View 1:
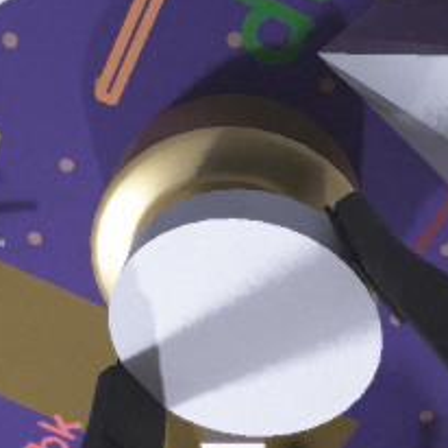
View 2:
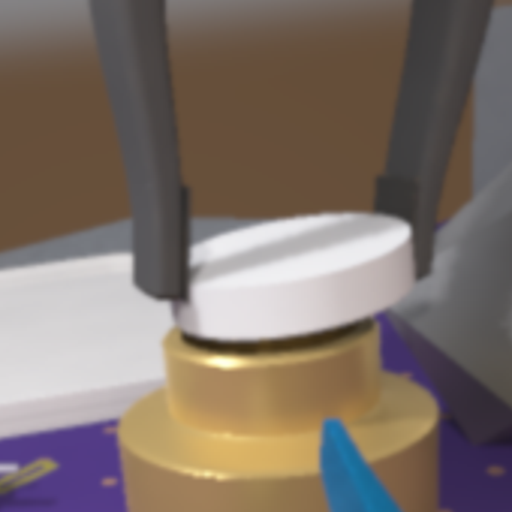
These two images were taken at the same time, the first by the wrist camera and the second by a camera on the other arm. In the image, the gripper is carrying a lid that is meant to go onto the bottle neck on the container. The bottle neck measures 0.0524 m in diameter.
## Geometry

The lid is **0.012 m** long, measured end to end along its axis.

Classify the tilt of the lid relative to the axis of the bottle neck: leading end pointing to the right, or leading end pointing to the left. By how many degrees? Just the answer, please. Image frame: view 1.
4 degrees right
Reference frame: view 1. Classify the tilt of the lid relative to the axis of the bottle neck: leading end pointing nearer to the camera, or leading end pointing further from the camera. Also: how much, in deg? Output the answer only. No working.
4 degrees nearer
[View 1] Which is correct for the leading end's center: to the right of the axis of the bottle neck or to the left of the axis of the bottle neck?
Right
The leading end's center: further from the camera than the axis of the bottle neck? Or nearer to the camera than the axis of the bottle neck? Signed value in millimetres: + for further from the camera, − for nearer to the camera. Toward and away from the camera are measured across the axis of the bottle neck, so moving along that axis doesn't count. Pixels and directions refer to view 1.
-7.1
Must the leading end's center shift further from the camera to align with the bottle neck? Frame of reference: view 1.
Yes
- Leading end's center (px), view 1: (245, 299)
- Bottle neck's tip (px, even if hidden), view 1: (226, 308)
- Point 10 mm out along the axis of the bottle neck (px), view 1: (224, 334)
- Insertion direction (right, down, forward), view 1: [0.09, -0.35, 0.93]
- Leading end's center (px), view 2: (290, 296)
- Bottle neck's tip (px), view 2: (268, 327)
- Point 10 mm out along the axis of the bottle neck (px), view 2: (265, 287)
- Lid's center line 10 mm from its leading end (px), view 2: (284, 256)
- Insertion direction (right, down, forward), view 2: [0.11, 0.93, 0.35]
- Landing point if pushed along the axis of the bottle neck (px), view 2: (292, 319)
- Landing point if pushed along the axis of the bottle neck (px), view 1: (246, 285)
